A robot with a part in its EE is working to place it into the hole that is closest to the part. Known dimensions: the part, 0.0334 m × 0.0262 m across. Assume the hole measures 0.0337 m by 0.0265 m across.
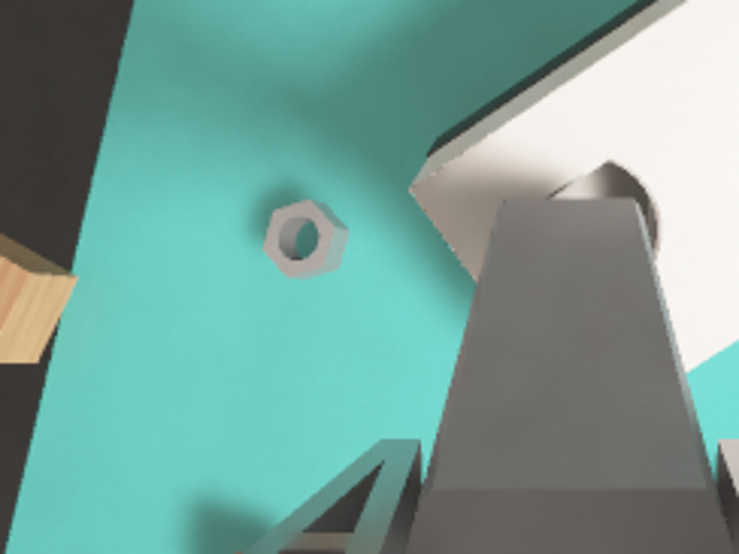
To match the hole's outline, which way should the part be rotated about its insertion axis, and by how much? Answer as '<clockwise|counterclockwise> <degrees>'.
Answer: counterclockwise 34
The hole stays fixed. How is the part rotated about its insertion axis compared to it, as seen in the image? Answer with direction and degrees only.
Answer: clockwise 34 degrees
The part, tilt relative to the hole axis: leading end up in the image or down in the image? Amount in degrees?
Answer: 0°
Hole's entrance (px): (580, 232)
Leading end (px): (569, 241)
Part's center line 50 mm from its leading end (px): (569, 318)
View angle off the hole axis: 15°
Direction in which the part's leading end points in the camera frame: [0.00, -0.20, 0.98]
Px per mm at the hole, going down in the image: 4.4
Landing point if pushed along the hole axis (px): (569, 235)
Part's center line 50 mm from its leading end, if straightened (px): (569, 318)
